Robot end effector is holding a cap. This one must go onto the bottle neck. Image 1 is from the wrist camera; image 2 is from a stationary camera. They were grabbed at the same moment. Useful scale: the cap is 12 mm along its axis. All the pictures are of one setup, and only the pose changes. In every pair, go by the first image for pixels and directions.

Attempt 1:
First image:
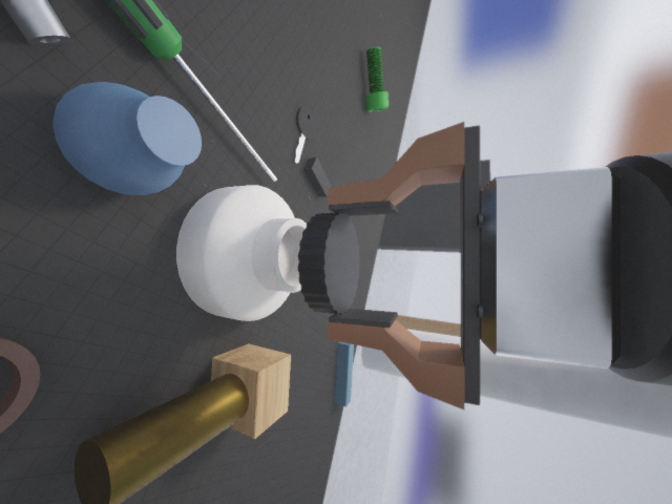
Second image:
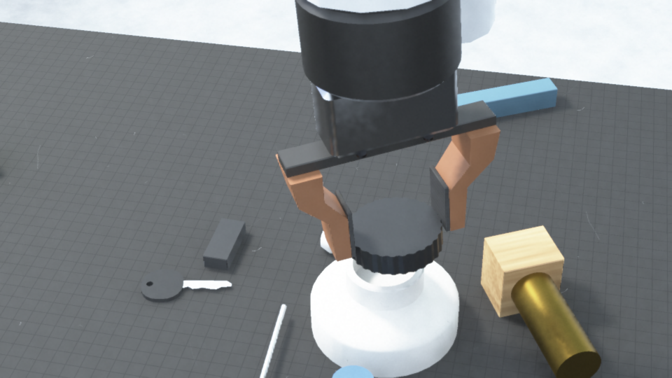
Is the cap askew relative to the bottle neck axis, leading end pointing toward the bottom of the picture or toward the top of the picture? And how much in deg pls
3° down
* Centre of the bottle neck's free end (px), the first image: (297, 255)
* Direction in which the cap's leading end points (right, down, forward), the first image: [-0.93, 0.00, 0.36]

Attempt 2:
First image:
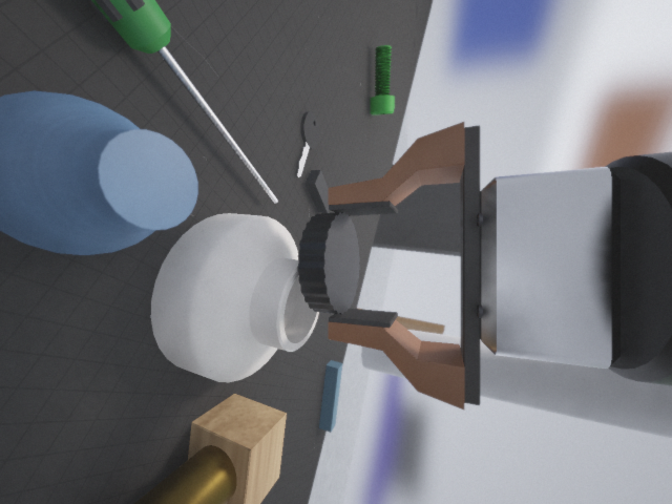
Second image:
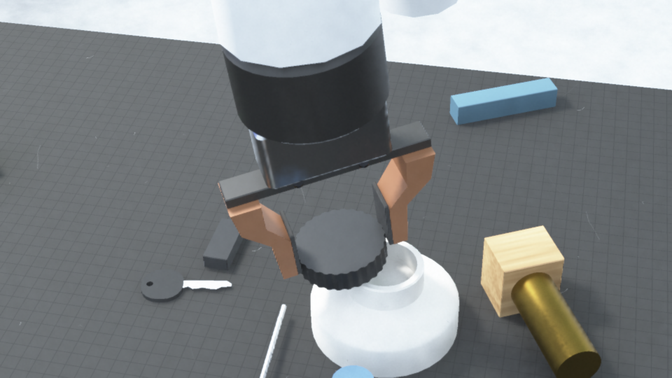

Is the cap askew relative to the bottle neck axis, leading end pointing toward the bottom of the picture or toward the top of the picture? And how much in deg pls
6° down
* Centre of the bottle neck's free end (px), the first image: (304, 305)
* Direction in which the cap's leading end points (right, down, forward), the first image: [-0.93, 0.00, 0.36]

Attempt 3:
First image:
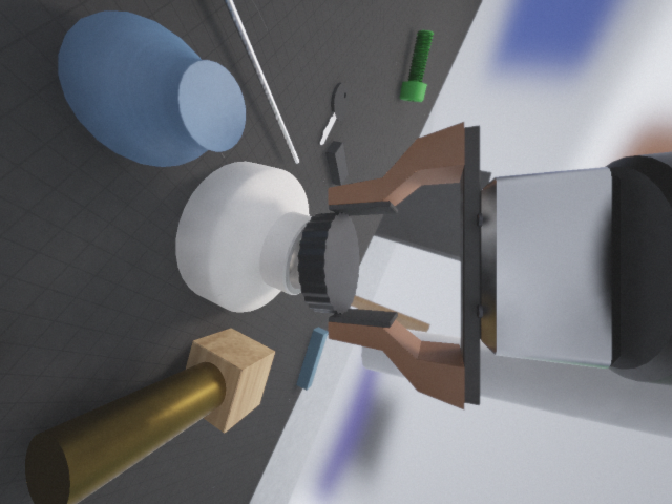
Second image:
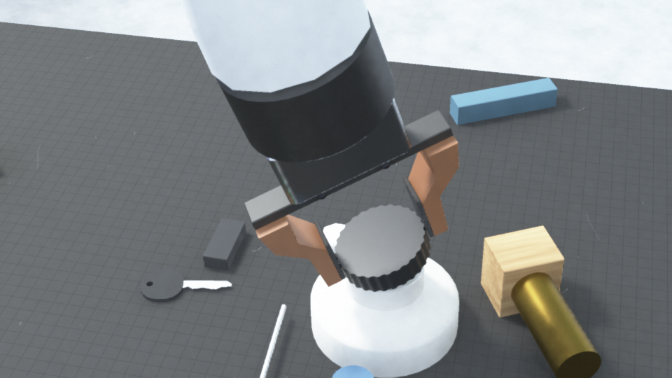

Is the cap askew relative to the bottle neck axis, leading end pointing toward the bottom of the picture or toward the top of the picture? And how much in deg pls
17° down
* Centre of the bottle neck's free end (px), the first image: (308, 257)
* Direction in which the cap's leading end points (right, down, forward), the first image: [-0.93, 0.00, 0.36]

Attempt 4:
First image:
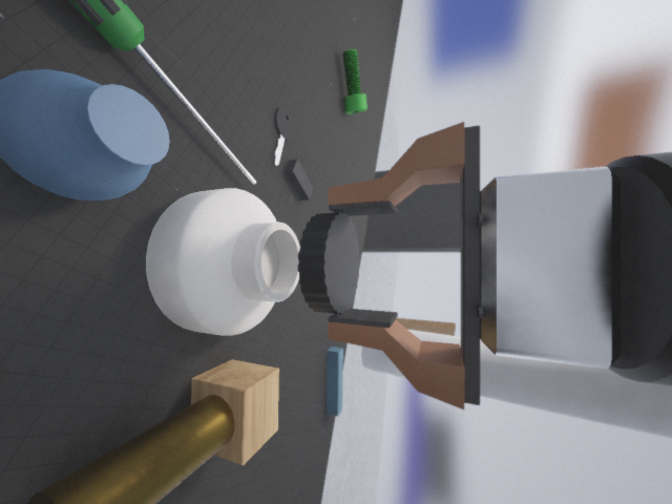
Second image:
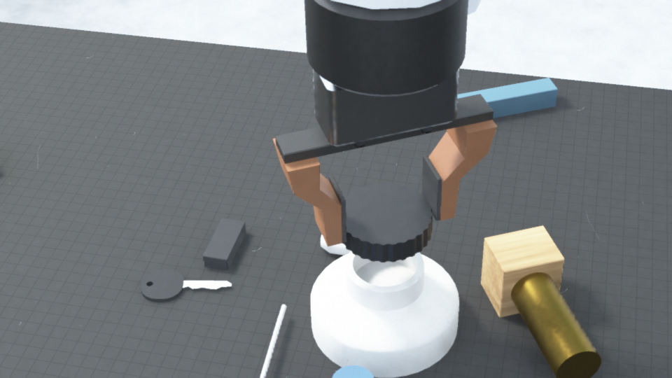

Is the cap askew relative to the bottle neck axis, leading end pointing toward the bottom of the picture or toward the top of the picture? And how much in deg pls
0°
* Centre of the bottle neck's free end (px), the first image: (282, 262)
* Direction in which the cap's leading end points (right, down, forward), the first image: [-0.93, 0.00, 0.36]

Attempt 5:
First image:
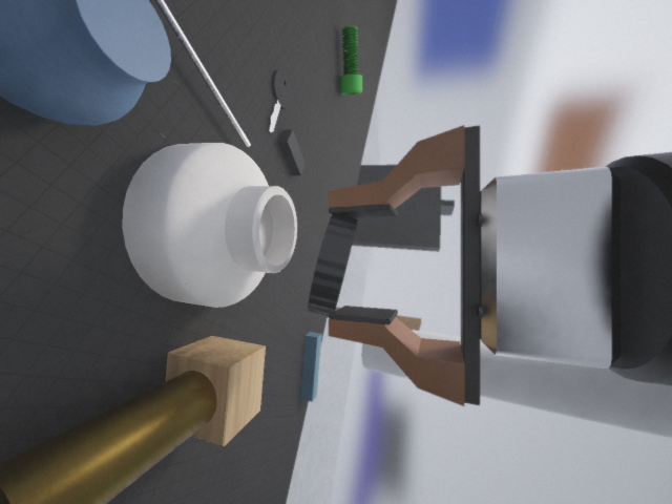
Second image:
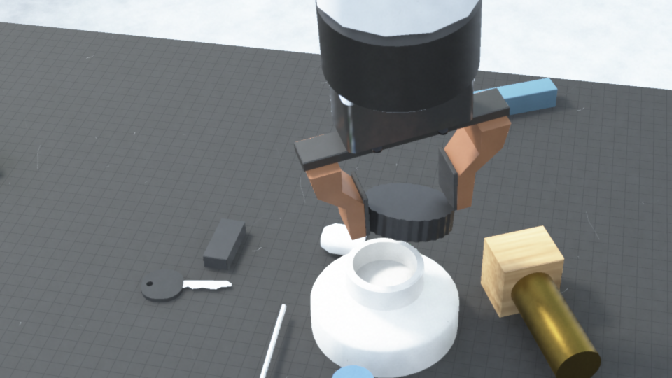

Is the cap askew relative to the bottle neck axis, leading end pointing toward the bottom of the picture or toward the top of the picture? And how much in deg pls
10° up
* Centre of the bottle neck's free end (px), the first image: (279, 230)
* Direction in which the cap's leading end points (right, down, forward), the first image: [-0.97, -0.24, 0.01]
